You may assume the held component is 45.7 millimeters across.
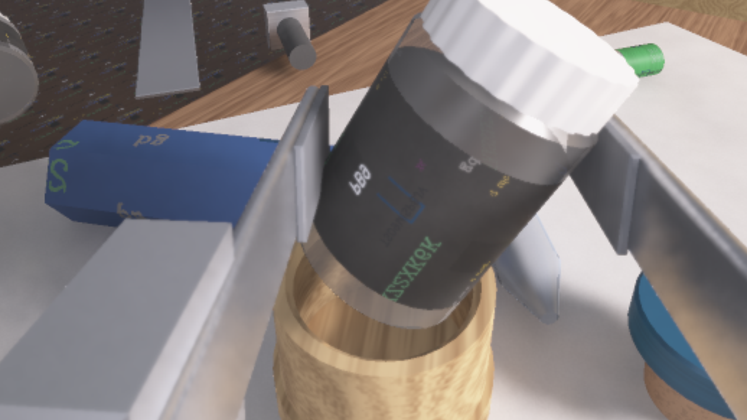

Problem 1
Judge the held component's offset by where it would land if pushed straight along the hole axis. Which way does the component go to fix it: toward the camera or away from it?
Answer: Away from the camera, 3.5 mm.

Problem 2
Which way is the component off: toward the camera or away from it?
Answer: Toward the camera, 3.5 mm.

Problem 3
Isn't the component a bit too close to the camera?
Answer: Yes

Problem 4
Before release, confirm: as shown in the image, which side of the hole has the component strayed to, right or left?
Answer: Left

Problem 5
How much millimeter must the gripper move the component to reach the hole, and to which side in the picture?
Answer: 1.8 mm to the right

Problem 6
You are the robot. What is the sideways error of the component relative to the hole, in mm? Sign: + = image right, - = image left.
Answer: -1.8 mm

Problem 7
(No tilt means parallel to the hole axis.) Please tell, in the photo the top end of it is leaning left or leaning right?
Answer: right

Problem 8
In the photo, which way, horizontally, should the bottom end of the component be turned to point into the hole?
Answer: Right
